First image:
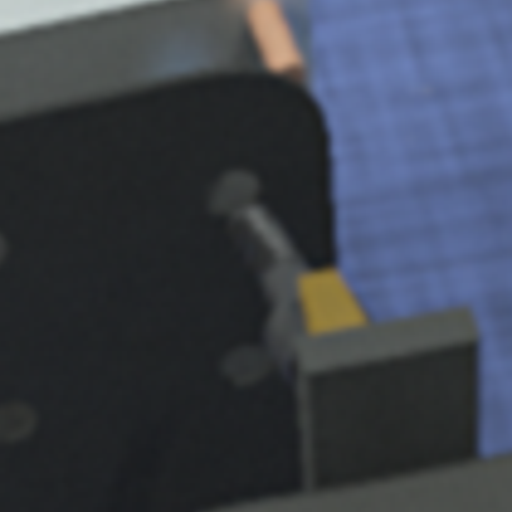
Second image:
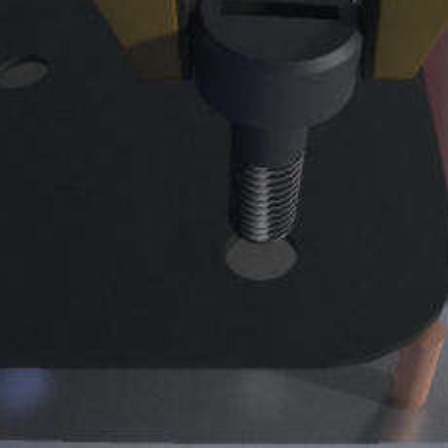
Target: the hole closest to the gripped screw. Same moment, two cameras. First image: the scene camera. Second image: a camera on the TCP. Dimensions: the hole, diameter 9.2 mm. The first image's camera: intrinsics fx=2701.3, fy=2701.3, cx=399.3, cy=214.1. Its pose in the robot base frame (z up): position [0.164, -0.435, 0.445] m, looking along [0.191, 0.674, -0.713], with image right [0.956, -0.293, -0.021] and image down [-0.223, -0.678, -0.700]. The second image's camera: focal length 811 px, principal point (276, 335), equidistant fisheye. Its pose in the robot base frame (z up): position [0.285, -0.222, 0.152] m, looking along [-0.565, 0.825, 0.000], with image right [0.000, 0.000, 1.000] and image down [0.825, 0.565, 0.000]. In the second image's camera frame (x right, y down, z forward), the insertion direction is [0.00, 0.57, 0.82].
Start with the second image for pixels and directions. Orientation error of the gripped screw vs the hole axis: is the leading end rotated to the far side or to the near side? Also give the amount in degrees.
Far side, 8°

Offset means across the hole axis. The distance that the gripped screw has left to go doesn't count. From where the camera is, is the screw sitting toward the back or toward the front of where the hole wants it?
front

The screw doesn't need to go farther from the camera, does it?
Yes, it does.

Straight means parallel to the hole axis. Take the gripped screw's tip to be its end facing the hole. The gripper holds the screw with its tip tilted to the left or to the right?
The tip is tilted to the left.

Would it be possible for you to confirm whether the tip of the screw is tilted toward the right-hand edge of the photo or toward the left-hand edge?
It is tilted toward the left-hand edge.

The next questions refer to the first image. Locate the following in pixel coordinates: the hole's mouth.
(231, 193)

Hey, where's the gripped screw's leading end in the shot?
(250, 224)

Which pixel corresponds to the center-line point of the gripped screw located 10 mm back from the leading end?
(275, 263)

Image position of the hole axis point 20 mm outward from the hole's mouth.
(265, 283)

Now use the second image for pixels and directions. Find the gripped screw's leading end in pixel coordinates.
(261, 218)

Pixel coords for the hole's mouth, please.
(260, 251)

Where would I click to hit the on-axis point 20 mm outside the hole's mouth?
(258, 131)

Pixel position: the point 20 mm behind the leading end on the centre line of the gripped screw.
(271, 101)

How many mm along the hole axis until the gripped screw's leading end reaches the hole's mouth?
7.4 mm

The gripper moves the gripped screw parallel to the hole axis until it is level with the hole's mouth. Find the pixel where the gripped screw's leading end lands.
(262, 258)

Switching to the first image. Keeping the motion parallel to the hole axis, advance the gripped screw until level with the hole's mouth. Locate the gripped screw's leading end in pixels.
(238, 191)
